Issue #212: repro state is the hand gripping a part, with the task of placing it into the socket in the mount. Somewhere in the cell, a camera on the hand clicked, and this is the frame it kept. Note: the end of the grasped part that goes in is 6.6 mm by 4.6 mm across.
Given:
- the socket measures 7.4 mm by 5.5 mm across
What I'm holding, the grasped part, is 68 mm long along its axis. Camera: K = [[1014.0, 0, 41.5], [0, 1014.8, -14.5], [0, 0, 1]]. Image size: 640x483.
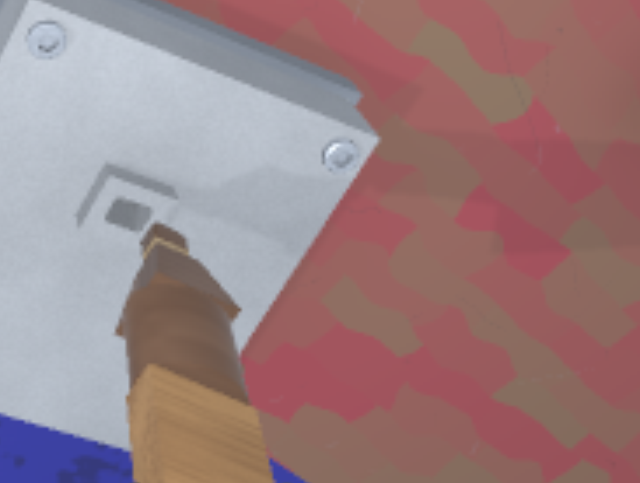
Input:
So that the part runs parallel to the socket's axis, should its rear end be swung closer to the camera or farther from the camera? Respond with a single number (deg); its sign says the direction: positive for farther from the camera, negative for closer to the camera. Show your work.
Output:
If it were straight, the part would be seen about 38° from end-on
It's seen about 35° from end-on
Its rear end leans 38 - 35 = 3° closer to the camera, so its tip points farther from the camera
So: +3
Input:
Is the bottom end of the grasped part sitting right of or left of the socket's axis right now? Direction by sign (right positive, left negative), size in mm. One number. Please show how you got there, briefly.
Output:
Tip at x=162, y=232, socket at x=129, y=215
Gap along the axis ≈ 5.3 mm
Pushed straight in, it lands at x=155, y=214
Its miss has a component of 25.4 px right
Scale that way ≈ 5.79 px/mm
Offset = 25.4 / 5.79 = 4.4 mm
So: +4.4
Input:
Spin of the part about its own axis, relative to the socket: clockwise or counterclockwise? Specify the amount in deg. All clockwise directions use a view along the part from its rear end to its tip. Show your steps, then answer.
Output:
Across its tip, its midline runs from x=151, y=227 to x=172, y=237
Matched to the socket, that would run from x=150, y=227 to x=173, y=237
So it's rolled about 2° clockwise
So: 2° clockwise
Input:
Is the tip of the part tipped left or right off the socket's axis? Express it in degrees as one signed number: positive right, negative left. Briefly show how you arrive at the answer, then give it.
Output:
Tip at x=162, y=232
50 mm back along its center line: x=203, y=473
If it were straight, that would be at x=248, y=476
The difference has a component of 42.0 px left
At about 8.17 px/mm, that's 42.0 / 8.17 = 5.1 mm
Its rear end leans asin(5.1 / 50) = 6° that way, so its tip points right
So: +6
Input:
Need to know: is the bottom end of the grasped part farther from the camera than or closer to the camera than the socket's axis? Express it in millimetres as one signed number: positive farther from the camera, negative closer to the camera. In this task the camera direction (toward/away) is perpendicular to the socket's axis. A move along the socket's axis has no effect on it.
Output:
+1.5
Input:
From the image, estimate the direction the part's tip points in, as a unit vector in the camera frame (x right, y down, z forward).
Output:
[0.01, -0.36, 0.93]
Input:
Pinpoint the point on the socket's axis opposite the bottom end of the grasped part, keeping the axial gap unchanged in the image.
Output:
x=134, y=233
